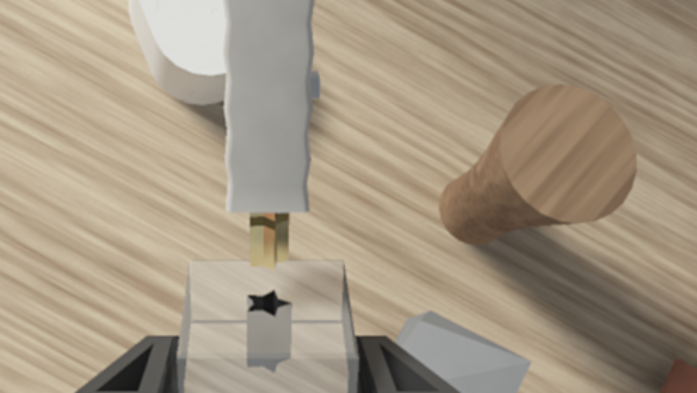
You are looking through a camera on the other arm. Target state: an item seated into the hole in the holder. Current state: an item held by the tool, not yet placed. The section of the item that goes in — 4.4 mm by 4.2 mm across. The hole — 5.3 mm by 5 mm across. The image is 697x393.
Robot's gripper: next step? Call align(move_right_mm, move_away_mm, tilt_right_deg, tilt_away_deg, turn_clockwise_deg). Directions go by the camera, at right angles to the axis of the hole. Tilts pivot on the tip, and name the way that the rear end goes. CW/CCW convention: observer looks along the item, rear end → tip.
align(0.0, 0.0, 0, 0, 0)
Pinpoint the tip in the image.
(267, 260)
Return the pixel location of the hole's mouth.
(267, 303)
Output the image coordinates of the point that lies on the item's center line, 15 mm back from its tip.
(267, 134)
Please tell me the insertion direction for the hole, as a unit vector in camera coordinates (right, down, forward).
[0.00, 0.88, 0.47]
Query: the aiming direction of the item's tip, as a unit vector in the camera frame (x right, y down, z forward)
[0.00, 0.88, 0.47]
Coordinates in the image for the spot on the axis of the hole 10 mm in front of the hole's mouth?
(267, 225)
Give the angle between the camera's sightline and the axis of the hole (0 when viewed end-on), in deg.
55
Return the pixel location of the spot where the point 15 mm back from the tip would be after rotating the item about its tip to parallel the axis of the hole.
(267, 134)
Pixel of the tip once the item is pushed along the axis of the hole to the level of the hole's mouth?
(267, 303)
